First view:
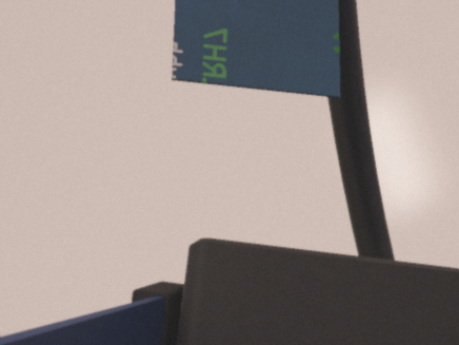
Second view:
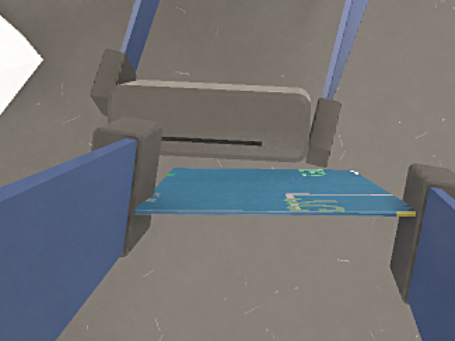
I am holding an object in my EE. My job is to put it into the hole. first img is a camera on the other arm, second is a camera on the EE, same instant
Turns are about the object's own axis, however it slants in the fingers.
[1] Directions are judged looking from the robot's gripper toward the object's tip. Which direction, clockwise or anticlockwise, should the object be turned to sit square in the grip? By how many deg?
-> clockwise, 8°

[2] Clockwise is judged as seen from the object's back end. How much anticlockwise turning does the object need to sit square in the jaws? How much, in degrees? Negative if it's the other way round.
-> -8
